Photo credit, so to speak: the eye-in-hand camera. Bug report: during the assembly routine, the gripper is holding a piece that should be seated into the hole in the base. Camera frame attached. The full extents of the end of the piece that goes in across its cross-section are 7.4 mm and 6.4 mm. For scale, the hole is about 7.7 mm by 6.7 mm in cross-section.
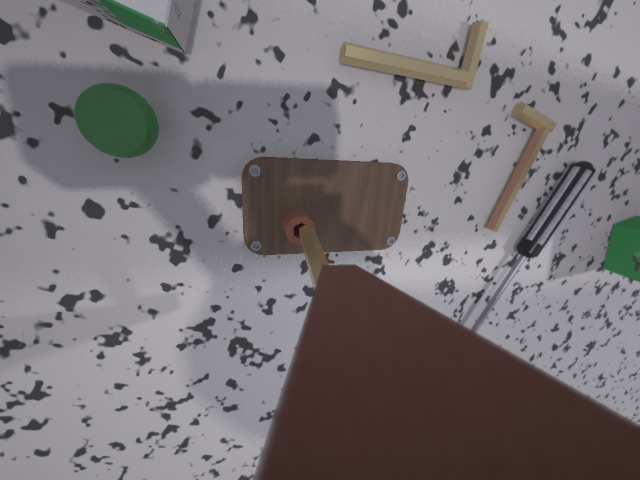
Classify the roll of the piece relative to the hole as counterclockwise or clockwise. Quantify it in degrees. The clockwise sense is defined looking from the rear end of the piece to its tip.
Counterclockwise, 3°
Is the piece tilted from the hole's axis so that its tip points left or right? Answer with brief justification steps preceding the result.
Tip at (306, 231)
20 mm back along its center line: (314, 255)
If it were straight, that would be at (318, 248)
The difference has a component of 3.5 px left
At about 2.63 px/mm, that's 3.5 / 2.63 = 1.3 mm
Its rear end leans asin(1.3 / 20) = 4° that way, so its tip points right
Answer: Right
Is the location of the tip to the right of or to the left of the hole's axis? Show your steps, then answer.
Tip at (306, 231), hole at (301, 231)
Gap along the axis ≈ 0.6 mm
Pushed straight in, it lands at (305, 230)
Its miss has a component of 4.8 px right
Scale that way ≈ 2.26 px/mm
Offset = 4.8 / 2.26 = 2.1 mm
Answer: Right
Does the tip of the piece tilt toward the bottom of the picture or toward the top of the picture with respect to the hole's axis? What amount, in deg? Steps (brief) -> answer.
Tip at (306, 231)
20 mm back along its center line: (314, 255)
If it were straight, that would be at (318, 248)
The difference has a component of 6.9 px toward the bottom of the picture
At about 2.48 px/mm, that's 6.9 / 2.48 = 2.8 mm
Its rear end leans asin(2.8 / 20) = 8° that way, so its tip points toward the top of the picture
Answer: Up, 8°
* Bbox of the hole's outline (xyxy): [293, 223, 308, 238]
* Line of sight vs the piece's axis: 28°
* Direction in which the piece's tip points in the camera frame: [-0.19, -0.48, 0.86]
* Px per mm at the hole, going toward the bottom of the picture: 2.2
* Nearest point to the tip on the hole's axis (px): (301, 231)
